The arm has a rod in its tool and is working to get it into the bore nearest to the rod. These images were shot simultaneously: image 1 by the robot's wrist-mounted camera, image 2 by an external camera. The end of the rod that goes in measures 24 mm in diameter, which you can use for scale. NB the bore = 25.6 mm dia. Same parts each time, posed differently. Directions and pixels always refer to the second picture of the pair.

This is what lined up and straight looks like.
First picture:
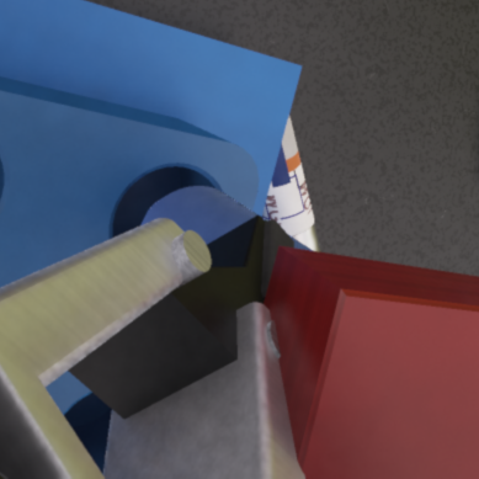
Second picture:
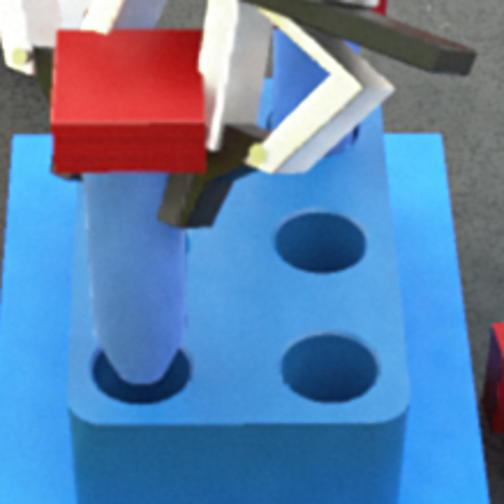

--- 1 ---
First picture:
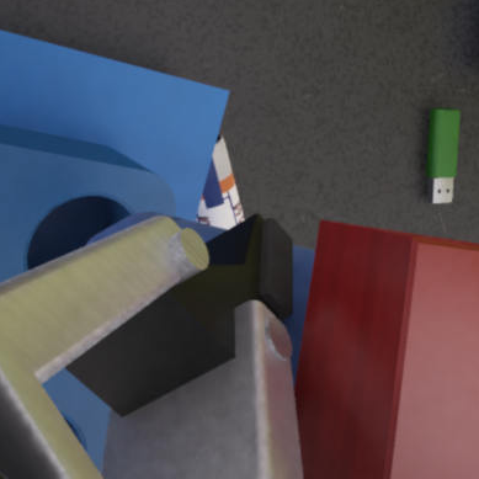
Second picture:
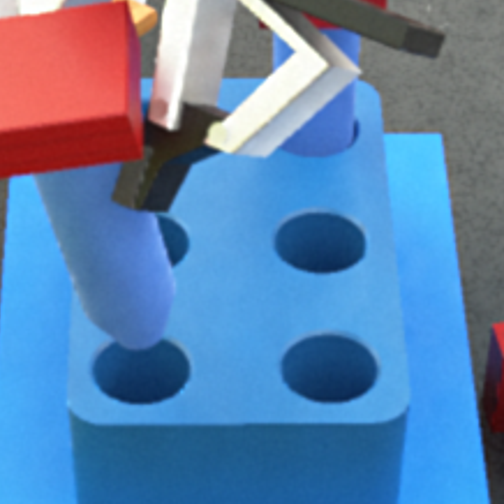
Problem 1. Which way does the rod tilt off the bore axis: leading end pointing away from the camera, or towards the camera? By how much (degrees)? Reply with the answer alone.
Away, 8°

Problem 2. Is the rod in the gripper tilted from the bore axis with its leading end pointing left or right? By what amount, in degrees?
Right, 11°

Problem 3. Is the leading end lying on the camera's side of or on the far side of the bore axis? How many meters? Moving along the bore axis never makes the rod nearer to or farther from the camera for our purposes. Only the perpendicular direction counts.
Camera's side, 0.0027 m

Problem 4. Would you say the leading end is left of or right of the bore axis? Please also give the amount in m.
Right, 0.0001 m
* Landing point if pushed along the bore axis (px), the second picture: [142, 374]

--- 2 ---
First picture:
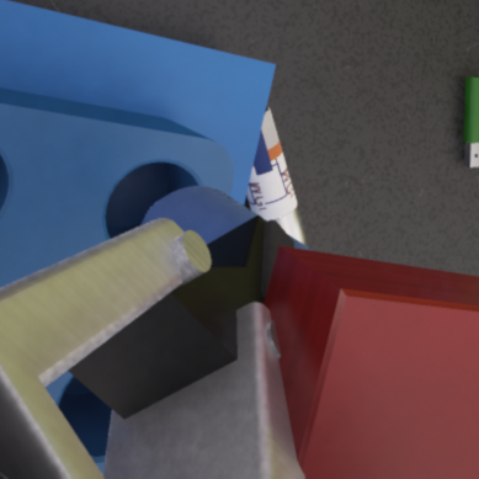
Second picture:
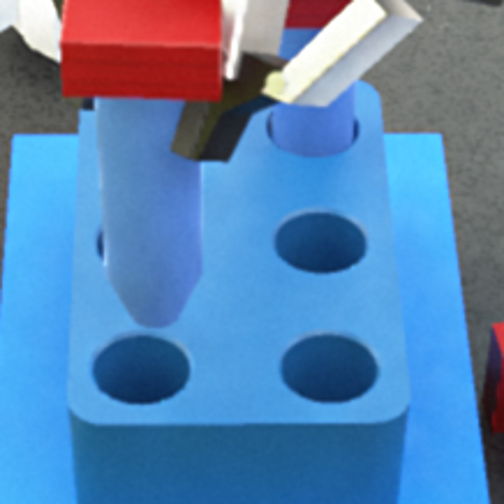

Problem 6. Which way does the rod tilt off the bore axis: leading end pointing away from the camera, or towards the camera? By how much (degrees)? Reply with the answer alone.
0°

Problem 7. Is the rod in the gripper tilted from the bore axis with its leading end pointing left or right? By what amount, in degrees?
0°

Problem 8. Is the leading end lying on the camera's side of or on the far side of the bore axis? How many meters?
Camera's side, 0.0030 m

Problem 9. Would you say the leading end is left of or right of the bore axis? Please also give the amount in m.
Right, 0.0040 m
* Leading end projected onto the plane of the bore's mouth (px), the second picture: [157, 374]

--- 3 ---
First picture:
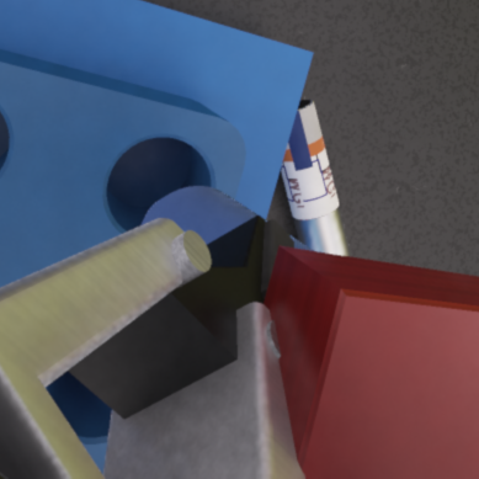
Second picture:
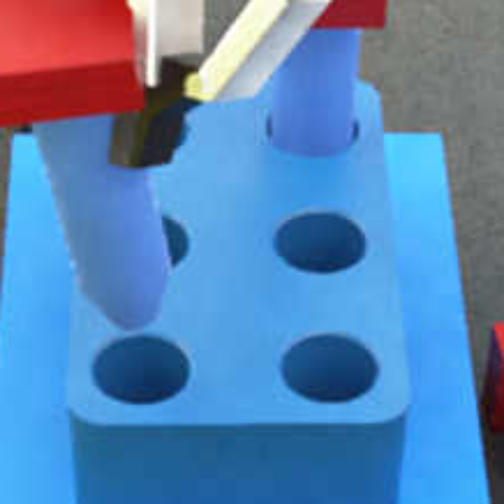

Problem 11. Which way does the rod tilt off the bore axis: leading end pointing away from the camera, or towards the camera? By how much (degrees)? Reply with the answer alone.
Away, 2°

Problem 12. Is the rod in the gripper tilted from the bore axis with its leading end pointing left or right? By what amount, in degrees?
Right, 9°

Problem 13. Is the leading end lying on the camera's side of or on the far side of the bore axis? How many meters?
Far side, 0.0038 m

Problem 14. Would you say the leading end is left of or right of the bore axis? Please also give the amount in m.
Left, 0.0012 m
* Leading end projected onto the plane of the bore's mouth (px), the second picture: [136, 356]

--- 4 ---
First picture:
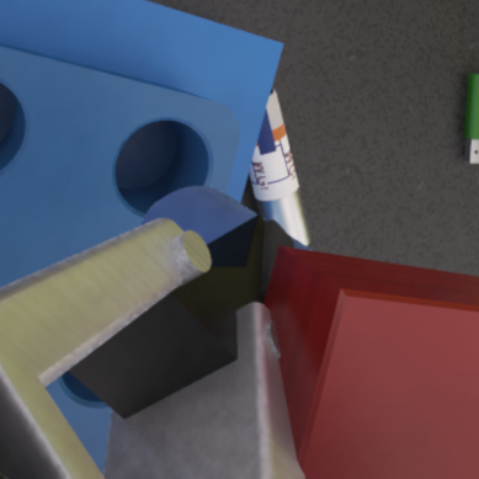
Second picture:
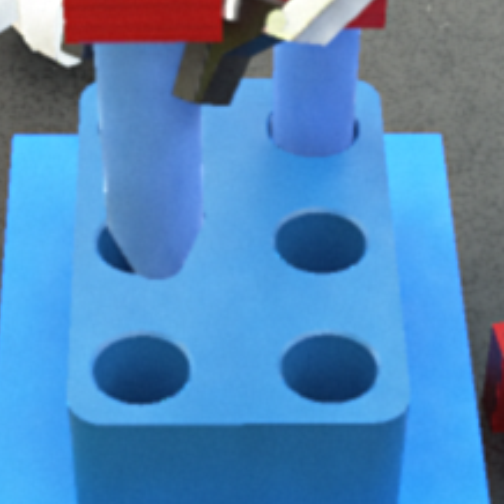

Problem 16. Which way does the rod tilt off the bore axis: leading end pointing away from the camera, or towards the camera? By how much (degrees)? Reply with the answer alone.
0°

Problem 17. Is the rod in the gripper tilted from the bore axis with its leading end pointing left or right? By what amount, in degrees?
Right, 1°

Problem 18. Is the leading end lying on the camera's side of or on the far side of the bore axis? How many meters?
Far side, 0.0076 m

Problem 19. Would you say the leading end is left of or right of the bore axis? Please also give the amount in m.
Right, 0.0051 m
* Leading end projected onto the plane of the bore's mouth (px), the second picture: [160, 345]

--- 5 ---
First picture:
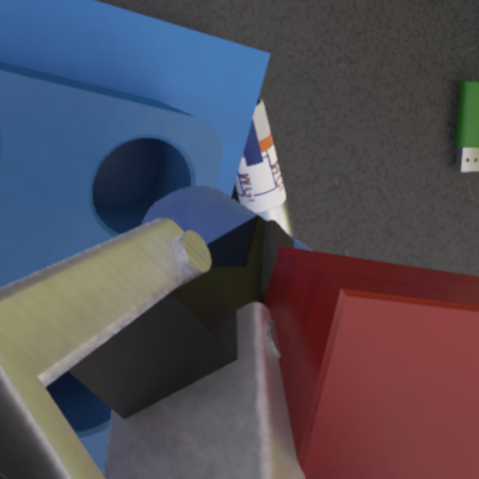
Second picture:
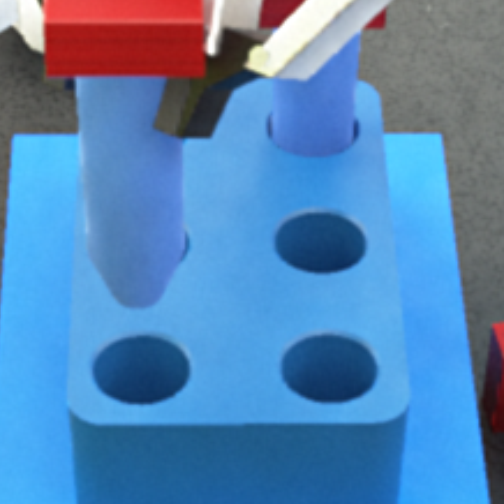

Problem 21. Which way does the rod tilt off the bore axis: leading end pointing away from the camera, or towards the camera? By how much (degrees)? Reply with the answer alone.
0°

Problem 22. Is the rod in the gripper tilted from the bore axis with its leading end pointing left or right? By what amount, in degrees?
0°

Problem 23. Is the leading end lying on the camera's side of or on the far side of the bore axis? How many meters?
Far side, 0.0025 m

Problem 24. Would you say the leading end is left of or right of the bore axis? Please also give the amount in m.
Left, 0.0001 m
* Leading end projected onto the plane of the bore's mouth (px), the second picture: [140, 360]
